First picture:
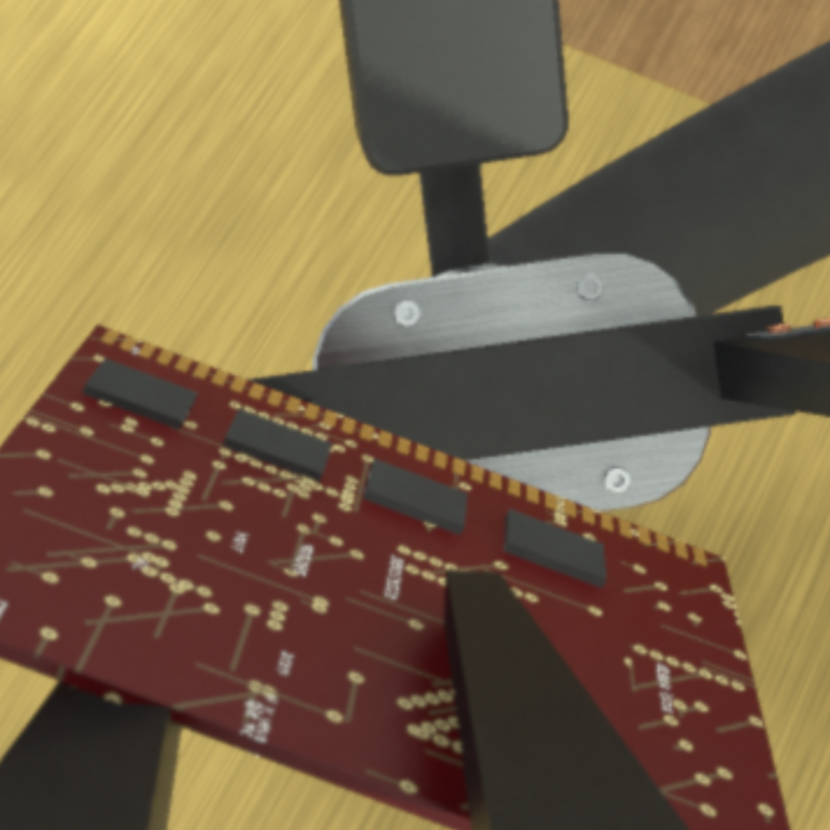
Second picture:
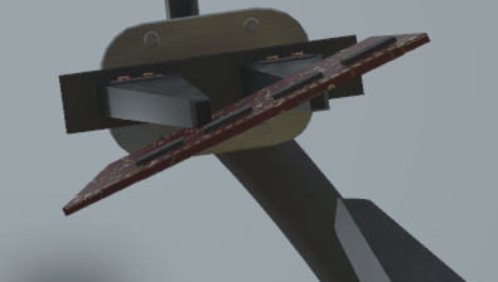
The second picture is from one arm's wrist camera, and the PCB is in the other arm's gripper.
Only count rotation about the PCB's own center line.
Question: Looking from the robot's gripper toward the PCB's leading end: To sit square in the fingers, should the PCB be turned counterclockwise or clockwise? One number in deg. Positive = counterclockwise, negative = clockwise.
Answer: 19
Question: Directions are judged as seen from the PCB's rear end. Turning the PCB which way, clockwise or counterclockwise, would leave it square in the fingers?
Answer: counterclockwise
